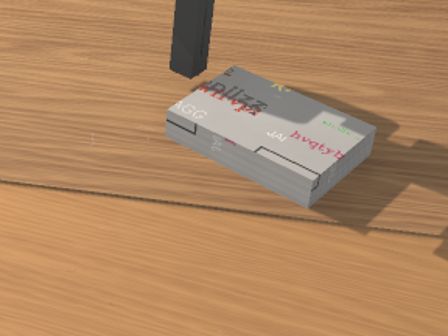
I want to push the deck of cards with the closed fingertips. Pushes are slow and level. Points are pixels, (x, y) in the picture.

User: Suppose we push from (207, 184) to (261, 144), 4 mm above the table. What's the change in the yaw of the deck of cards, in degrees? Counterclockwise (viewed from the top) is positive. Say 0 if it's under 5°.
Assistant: 0
